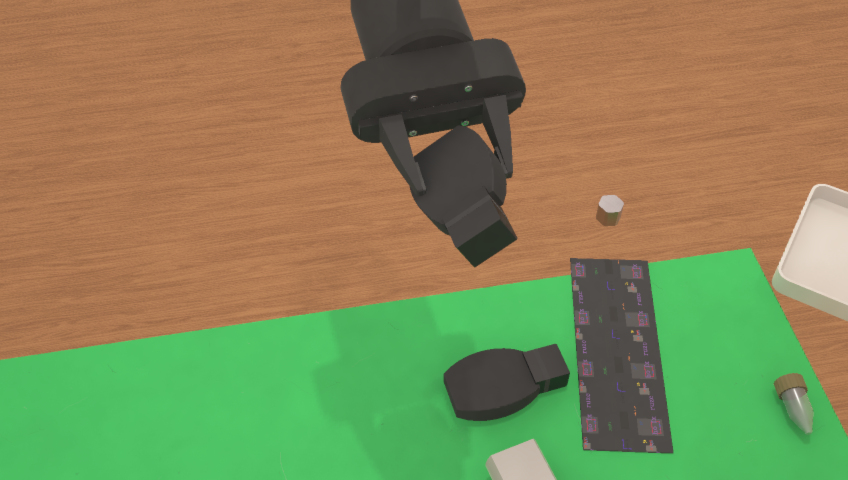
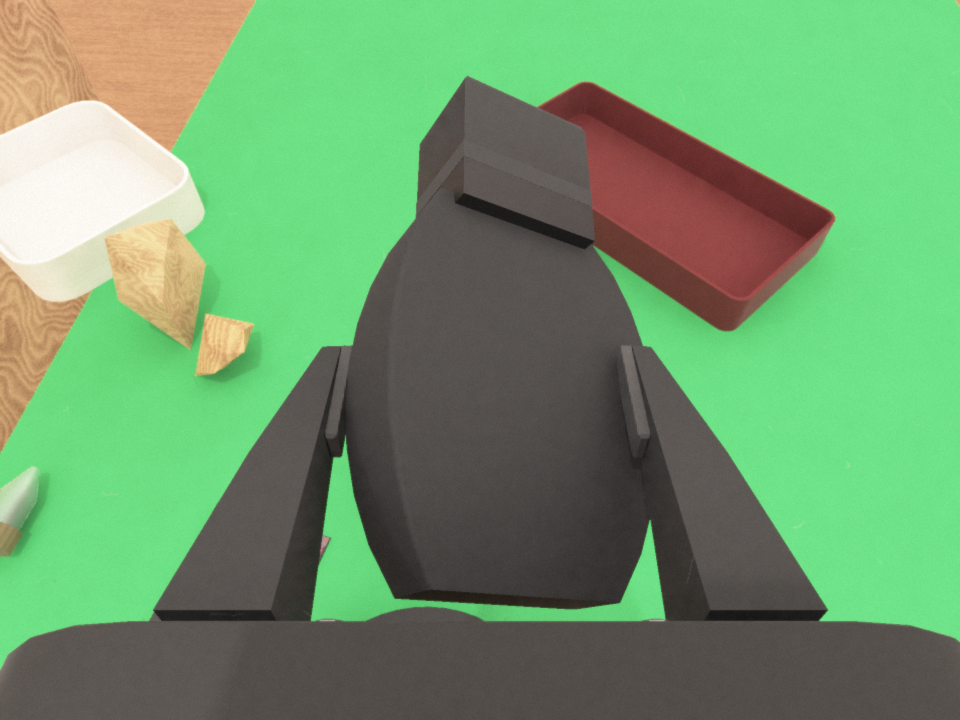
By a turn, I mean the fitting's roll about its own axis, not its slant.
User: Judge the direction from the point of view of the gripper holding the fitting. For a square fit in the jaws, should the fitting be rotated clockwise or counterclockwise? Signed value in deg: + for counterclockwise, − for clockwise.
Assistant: 29.6
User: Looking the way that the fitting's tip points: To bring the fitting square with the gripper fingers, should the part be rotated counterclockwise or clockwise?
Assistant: Counterclockwise
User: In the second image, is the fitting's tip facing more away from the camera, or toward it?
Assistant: Away
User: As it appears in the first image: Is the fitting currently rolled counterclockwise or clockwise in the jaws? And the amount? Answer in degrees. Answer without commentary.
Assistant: Counterclockwise, 29.6°
